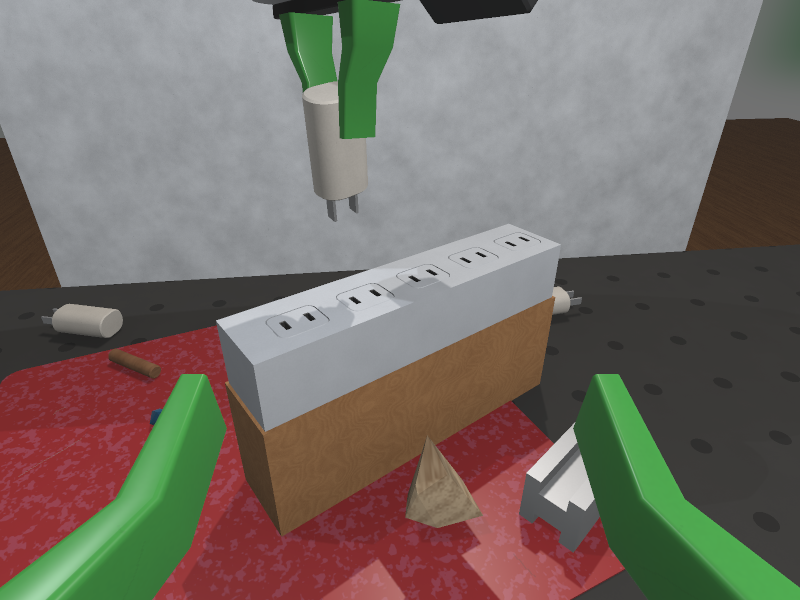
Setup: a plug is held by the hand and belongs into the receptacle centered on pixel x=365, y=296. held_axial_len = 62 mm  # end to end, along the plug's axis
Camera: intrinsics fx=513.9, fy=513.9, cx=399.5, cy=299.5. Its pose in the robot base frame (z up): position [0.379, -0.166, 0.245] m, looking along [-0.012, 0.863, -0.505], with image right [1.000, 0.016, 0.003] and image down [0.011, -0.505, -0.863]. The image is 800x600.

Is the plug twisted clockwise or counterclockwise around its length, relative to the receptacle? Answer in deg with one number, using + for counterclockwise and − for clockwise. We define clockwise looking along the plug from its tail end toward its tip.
0
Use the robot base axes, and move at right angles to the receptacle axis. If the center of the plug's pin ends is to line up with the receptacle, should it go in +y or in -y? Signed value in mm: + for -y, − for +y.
13
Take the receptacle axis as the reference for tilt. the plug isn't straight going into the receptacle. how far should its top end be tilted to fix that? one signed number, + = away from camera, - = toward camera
+12°
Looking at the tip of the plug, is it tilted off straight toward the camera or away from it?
Away
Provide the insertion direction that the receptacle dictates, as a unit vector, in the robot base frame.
[0.00, 0.00, -1.00]
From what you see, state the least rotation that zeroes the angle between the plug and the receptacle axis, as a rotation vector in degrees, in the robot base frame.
[-12, 0, 0]
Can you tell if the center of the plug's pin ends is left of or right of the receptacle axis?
Left
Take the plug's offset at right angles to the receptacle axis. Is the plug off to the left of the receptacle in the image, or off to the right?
It's off to the left.
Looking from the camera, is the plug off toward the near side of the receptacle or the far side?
Far side
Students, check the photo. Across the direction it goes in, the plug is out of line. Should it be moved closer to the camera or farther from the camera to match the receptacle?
Closer
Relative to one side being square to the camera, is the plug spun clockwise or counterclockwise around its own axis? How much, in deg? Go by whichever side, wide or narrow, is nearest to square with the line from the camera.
Counterclockwise, 30°
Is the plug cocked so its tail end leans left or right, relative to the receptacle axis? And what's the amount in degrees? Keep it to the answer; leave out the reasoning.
Left, 1°
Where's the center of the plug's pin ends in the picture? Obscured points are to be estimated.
(343, 215)
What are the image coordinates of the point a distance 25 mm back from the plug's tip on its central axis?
(339, 169)
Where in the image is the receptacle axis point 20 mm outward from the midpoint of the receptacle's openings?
(363, 261)
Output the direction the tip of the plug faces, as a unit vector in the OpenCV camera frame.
[0.00, 0.74, 0.67]
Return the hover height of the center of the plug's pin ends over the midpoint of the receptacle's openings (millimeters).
40 mm
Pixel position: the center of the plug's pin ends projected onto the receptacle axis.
(362, 225)
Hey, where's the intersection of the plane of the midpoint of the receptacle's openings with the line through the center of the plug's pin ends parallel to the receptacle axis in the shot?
(347, 284)
